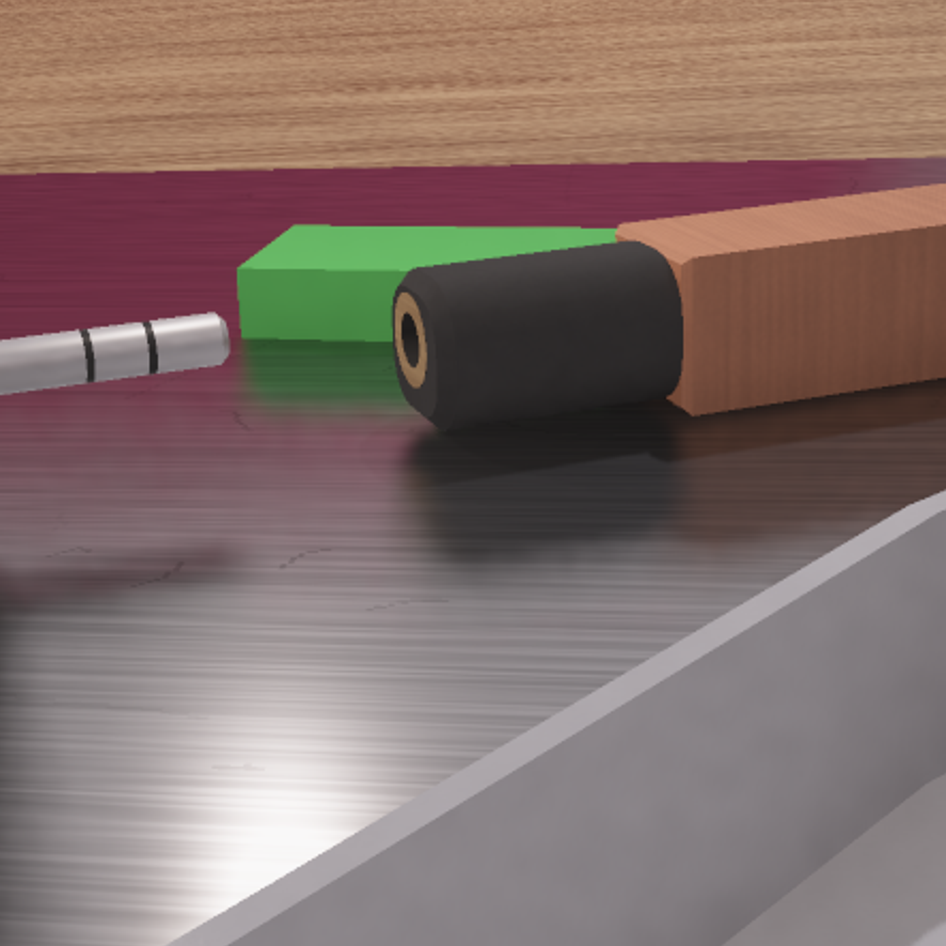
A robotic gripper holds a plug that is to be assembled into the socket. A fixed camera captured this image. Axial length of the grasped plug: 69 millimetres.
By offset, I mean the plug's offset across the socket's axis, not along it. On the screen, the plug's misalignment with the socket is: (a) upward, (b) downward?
(a) upward
